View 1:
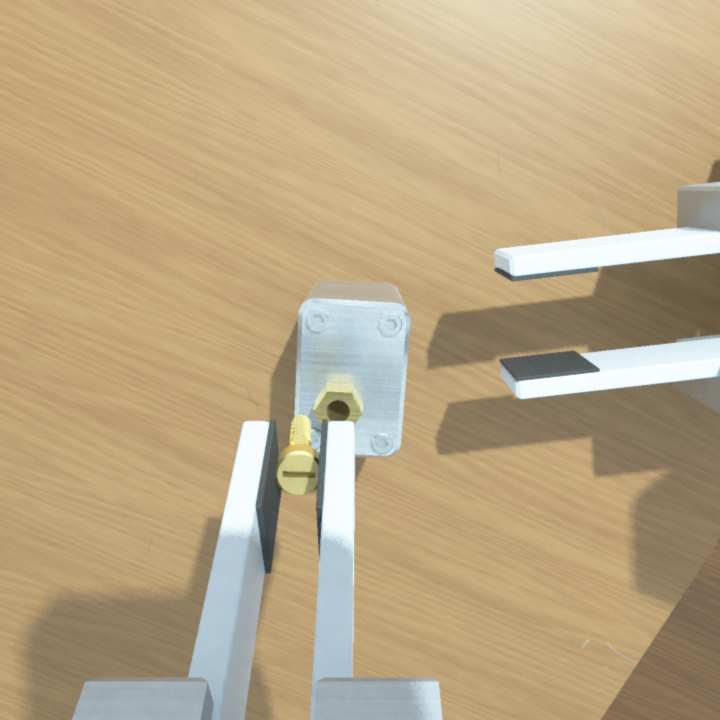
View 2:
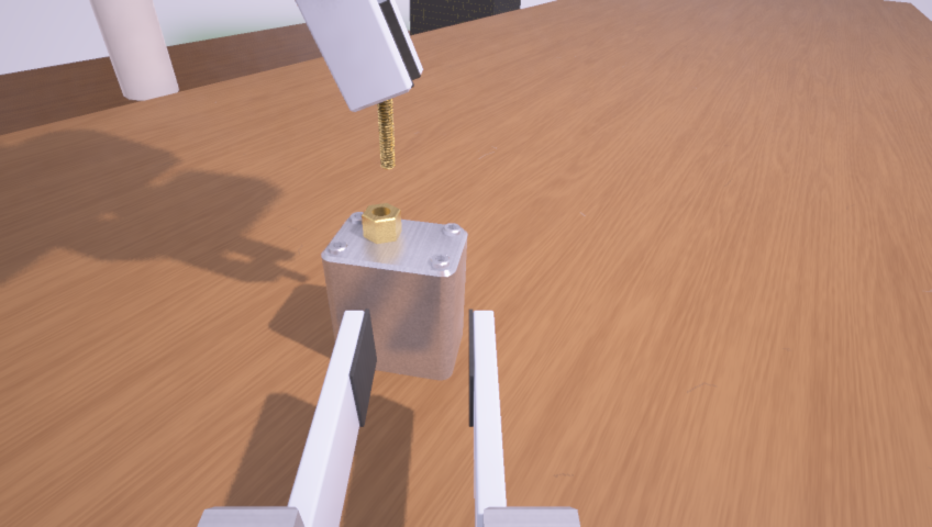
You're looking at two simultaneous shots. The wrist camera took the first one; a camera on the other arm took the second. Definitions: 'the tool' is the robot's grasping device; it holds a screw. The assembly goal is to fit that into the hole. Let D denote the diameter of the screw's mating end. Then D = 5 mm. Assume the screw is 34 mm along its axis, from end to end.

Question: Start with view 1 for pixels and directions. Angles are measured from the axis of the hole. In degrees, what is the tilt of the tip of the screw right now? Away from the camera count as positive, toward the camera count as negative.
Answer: +2°

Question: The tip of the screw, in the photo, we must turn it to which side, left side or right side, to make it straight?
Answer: right

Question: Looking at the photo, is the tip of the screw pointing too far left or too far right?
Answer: It's pointing too far left.
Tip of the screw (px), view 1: (301, 424)
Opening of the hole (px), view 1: (338, 411)
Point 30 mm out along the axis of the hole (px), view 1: (333, 452)
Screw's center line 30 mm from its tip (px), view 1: (299, 468)
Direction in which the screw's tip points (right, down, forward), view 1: [-0.08, -0.20, 0.98]
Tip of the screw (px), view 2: (388, 166)
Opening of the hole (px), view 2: (381, 211)
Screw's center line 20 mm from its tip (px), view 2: (385, 109)
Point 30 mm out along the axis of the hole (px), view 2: (375, 125)
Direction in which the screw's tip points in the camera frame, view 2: [-0.06, 0.77, 0.64]
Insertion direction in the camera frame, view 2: [-0.04, 0.82, 0.58]
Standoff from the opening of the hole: 12.8 mm
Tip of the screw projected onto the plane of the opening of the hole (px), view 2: (389, 199)
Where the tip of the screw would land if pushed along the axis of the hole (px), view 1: (305, 408)
